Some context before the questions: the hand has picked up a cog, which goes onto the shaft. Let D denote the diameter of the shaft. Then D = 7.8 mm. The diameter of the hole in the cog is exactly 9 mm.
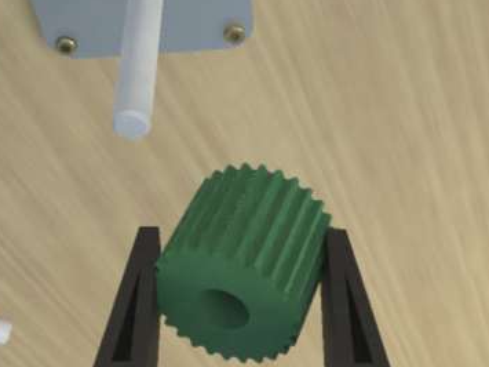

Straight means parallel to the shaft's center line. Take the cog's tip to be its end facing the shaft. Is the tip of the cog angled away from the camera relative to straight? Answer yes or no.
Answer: yes
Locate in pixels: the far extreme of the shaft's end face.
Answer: (131, 138)
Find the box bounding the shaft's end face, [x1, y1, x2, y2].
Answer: [115, 116, 146, 138]
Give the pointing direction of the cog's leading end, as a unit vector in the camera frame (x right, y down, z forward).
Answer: [0.32, -0.65, 0.69]
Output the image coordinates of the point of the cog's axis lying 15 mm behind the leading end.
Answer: (235, 282)
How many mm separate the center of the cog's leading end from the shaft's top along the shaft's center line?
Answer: 29 mm
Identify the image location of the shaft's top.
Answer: (130, 127)
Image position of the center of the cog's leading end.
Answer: (264, 221)
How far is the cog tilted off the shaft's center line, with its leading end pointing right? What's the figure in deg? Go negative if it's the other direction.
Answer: +19.5
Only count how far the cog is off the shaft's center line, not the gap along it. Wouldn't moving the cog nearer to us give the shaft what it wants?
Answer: No
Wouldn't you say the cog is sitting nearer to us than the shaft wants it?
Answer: Yes
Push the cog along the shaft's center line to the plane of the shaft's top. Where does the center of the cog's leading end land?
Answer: (262, 104)
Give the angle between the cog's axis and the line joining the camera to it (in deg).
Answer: 46.1
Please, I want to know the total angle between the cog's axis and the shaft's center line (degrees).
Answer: 20.4
